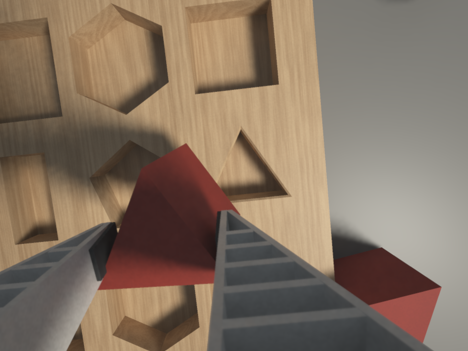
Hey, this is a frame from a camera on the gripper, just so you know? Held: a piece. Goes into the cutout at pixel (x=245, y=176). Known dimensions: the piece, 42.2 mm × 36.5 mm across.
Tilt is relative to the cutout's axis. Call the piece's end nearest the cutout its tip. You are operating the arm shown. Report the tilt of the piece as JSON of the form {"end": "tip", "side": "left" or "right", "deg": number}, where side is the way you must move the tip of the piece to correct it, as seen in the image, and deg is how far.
{"end": "tip", "side": "left", "deg": 3}
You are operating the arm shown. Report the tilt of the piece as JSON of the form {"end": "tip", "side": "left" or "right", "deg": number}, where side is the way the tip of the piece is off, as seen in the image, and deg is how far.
{"end": "tip", "side": "right", "deg": 3}
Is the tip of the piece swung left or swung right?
It's swung right.
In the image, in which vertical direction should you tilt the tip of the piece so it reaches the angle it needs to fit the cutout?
Down
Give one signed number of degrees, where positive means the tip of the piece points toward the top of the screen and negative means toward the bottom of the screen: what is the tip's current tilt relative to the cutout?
8
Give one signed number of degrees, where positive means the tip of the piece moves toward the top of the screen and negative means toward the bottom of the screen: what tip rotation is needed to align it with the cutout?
-8
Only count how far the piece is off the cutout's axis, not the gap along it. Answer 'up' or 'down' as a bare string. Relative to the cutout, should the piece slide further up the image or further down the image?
up
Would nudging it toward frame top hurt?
No
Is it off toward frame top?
No
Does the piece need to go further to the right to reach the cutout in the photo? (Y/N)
Y
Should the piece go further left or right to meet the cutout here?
right
